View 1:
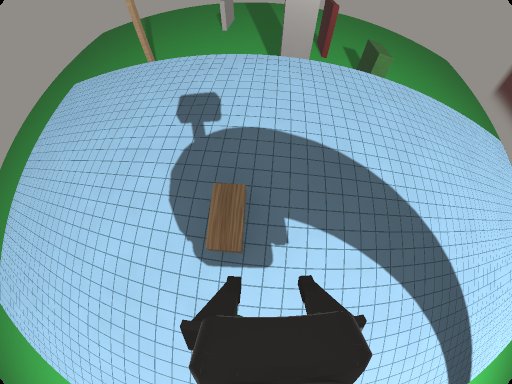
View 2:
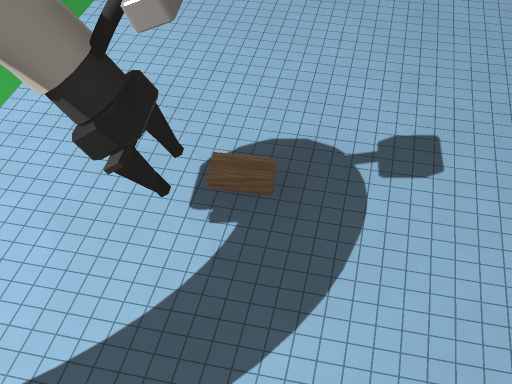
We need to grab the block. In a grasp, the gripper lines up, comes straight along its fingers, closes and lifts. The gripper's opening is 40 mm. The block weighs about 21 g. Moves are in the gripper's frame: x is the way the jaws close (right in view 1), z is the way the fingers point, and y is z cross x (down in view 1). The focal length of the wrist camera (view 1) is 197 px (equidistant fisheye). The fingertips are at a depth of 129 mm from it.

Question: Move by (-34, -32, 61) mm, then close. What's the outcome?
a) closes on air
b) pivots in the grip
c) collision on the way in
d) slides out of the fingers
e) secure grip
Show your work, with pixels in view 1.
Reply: Open fingertips: (209, 211) and (252, 211)
Their height above the table: 7 mm
Way in: clear.
The fingers overlap it by 17 mm from their tips.
Width at the pads: 30 mm
Once gripped, the pads press on it head-on.
Weight: about 21 g
Center of mass: (227, 218)
The pads can hold that.
Answer: e

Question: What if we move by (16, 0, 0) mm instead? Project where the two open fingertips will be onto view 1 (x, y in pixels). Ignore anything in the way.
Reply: (263, 281) and (318, 279)
